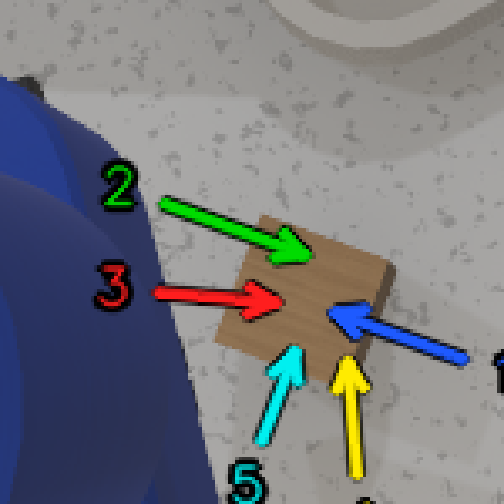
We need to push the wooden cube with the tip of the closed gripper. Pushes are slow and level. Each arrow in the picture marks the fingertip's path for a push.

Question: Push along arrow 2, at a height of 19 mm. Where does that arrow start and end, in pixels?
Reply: From (164, 203) to (304, 254)

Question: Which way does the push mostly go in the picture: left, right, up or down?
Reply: right

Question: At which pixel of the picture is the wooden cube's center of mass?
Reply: (310, 304)

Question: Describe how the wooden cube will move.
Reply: It slides, and turns clockwise by about 25° (seen from above).
